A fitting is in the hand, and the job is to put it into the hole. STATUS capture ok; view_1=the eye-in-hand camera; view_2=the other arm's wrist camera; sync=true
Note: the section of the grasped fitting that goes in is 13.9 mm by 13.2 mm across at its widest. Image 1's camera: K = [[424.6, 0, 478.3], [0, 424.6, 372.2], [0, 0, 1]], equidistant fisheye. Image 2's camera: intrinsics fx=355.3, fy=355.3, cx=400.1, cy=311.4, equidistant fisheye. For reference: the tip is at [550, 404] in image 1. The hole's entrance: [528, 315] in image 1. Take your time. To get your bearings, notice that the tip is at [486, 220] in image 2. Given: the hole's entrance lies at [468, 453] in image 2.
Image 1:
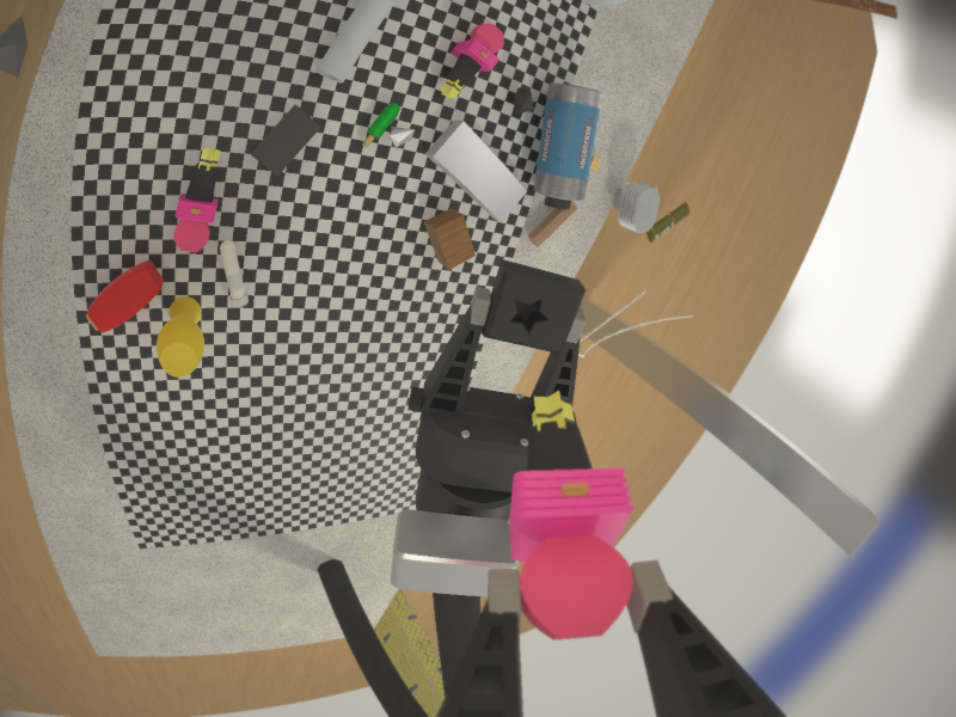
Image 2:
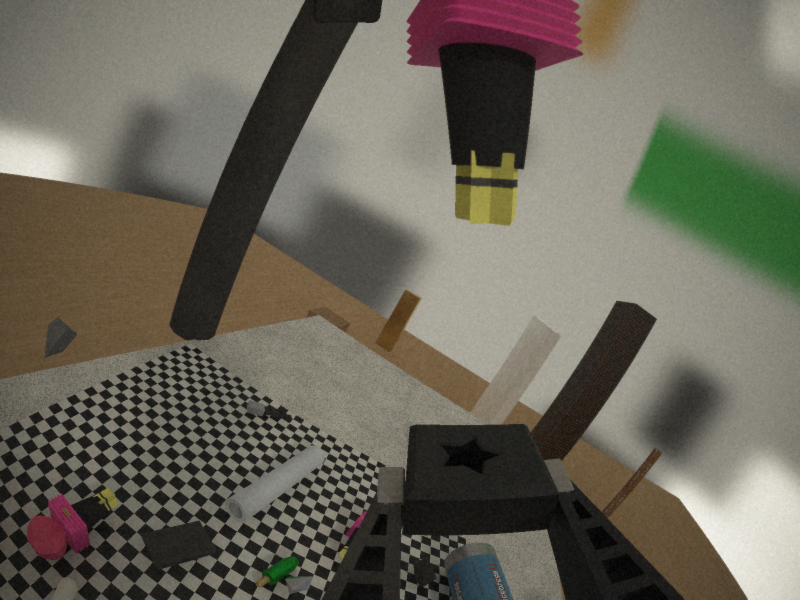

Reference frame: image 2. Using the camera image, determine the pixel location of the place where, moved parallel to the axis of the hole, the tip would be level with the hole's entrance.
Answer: [469, 463]
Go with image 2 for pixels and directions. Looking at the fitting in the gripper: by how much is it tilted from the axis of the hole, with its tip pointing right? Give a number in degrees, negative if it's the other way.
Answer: -2
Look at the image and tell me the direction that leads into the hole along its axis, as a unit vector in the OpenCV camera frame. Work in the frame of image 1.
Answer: [-0.04, -0.53, 0.85]
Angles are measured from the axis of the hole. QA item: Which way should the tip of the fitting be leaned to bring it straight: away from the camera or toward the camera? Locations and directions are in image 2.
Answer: The tip should be leaned 10° toward the camera.
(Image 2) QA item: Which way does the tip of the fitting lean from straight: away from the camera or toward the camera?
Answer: The tip leans 10° away from the camera.
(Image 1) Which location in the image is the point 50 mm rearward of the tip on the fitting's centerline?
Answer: [568, 539]
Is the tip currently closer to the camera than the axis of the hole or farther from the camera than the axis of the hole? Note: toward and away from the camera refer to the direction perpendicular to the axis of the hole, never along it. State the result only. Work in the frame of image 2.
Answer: Closer
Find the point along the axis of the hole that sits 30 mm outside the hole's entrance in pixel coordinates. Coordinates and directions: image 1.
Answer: [539, 346]
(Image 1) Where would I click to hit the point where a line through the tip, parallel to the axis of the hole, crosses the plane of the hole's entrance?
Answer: [525, 324]
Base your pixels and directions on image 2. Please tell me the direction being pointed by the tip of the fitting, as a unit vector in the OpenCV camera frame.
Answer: [0.01, 0.92, 0.39]
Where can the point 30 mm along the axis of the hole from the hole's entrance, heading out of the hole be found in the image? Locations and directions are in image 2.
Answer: [477, 354]
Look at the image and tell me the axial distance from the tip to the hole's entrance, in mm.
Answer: 63 mm
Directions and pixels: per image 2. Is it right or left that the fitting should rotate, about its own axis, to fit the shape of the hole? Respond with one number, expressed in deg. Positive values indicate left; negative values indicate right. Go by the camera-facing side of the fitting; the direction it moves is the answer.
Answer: +16
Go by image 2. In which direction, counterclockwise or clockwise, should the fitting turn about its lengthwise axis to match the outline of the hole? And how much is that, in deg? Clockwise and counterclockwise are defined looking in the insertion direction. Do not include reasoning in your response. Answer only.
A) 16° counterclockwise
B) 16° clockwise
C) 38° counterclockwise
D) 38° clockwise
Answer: B
